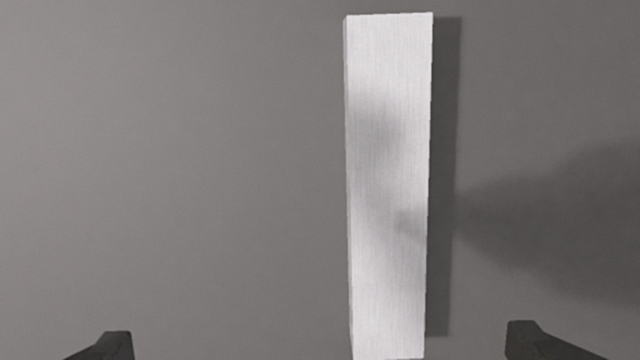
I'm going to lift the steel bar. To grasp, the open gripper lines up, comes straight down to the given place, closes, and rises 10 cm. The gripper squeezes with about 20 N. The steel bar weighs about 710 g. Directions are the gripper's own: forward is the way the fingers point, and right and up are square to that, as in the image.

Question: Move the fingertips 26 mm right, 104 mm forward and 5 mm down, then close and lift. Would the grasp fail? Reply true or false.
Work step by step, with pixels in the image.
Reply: Open fingertips: (295, 202) and (462, 198)
Their height above the table: 8 mm
Way in: clear.
The fingers overlap it by 14 mm from their tips.
Width at the pads: 29 mm
Once gripped, the pads press on it head-on.
Weight: about 710 g
Center of mass: (384, 196), 3 mm horizontally from the middle of where it's gripped
The pads can hold that.
Answer: false

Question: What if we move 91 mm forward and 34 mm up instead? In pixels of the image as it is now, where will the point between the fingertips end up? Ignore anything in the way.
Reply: (314, 112)

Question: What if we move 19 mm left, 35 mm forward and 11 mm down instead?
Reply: (252, 301)
